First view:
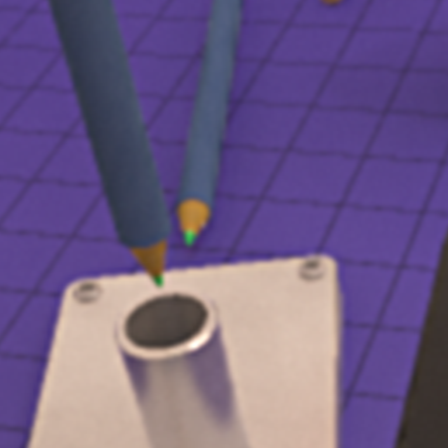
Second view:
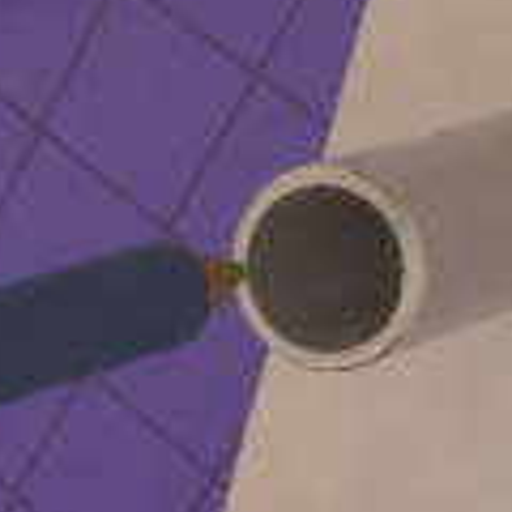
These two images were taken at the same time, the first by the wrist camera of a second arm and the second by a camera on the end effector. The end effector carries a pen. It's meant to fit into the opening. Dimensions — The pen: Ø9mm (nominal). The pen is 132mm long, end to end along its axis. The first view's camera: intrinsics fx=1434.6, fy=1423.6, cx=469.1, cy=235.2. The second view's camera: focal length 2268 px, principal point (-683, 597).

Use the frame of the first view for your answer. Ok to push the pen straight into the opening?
Yes. It's lined up and straight, so guide it straight in.
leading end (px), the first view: (159, 286)
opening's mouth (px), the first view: (165, 321)
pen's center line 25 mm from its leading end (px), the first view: (127, 169)
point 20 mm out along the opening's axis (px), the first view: (141, 233)
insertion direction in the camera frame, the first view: [0.07, 0.78, 0.62]
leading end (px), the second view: (250, 268)
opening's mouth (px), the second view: (322, 269)
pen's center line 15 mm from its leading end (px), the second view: (140, 302)
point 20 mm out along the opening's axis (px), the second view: (180, 315)
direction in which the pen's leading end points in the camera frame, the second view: [0.81, -0.26, 0.52]
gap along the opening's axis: 9.5 mm
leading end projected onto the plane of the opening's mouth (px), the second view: (316, 248)
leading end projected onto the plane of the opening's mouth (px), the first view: (171, 326)
